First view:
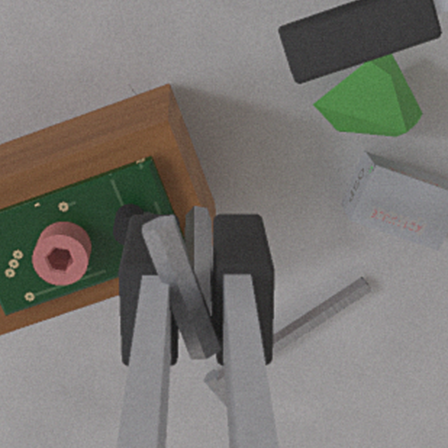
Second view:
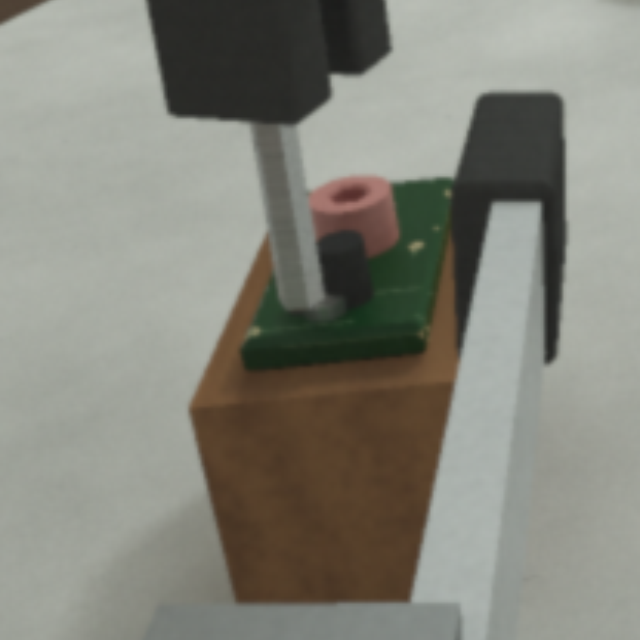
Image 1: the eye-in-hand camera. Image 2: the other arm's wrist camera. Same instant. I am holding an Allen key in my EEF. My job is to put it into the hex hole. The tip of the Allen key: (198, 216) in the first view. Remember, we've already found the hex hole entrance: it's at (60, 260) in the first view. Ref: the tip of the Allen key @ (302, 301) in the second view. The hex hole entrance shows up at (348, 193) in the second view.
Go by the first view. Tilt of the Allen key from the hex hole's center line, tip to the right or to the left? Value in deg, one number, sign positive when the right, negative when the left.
1.3
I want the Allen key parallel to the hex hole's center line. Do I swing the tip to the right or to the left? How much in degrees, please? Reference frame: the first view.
Left, 1.3 degrees
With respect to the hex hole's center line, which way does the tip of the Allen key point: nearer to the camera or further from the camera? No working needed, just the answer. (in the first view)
Further
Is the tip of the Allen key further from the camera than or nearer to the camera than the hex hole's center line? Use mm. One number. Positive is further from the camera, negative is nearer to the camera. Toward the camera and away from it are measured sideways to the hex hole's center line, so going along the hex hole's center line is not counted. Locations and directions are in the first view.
-14
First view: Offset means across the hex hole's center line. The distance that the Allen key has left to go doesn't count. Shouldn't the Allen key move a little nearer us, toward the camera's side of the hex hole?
No
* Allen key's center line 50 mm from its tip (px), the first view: (199, 330)
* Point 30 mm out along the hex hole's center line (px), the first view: (36, 331)
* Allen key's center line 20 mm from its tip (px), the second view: (276, 145)
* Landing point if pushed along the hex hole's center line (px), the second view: (303, 306)
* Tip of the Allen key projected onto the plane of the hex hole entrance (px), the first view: (198, 215)
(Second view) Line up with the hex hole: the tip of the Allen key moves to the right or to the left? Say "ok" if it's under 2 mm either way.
Right
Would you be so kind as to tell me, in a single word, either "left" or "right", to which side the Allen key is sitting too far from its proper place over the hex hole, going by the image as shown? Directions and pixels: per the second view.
left
